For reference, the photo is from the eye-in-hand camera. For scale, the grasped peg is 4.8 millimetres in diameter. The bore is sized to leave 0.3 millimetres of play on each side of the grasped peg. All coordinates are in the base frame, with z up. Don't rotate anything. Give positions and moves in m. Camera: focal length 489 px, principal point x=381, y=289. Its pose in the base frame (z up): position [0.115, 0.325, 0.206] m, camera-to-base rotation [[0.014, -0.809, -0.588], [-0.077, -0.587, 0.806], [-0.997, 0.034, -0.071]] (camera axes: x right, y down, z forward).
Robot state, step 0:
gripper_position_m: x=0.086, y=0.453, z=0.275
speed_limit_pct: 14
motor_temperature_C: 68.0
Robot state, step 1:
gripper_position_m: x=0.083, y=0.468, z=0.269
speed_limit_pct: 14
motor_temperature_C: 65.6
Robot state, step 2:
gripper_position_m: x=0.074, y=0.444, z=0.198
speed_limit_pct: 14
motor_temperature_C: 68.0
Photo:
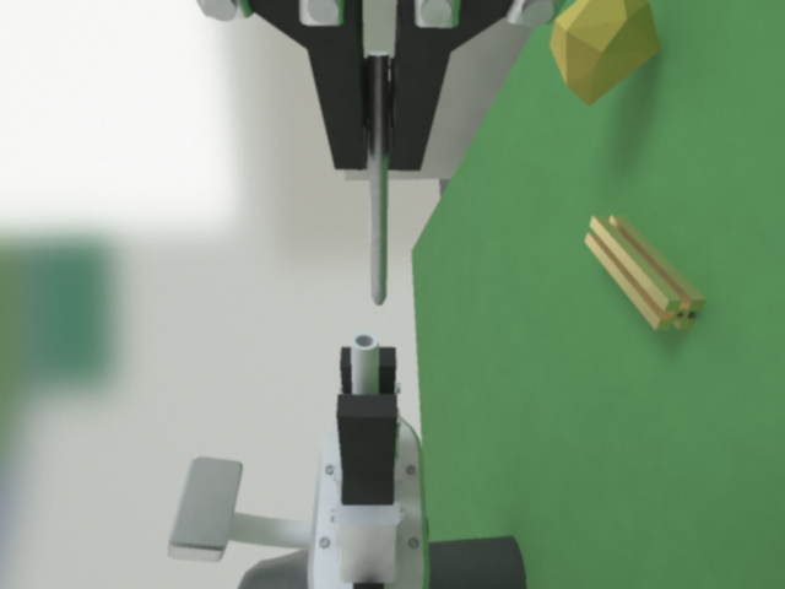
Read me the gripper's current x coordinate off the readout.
0.074

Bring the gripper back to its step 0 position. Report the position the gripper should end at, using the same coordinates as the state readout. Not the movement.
x=0.086, y=0.453, z=0.275

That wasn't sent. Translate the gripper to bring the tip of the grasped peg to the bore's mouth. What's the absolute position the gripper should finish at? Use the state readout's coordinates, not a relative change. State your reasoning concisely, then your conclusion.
Now at x=0.074, y=0.444, z=0.198
Move by x=-0.011, y=-0.004, z=0.004
x: 0.074 - 0.011 = 0.063
y: 0.444 - 0.004 = 0.440
z: 0.198 + 0.004 = 0.202
Answer: x=0.063, y=0.440, z=0.202

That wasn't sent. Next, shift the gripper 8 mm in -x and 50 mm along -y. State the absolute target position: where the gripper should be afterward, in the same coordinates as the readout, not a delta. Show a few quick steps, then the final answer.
Now at x=0.074, y=0.444, z=0.198
Move by x=-0.008, y=-0.050, z=0.000
x: 0.074 - 0.008 = 0.066
y: 0.444 - 0.050 = 0.394
z: 0.198 + 0.000 = 0.198
Answer: x=0.066, y=0.394, z=0.198
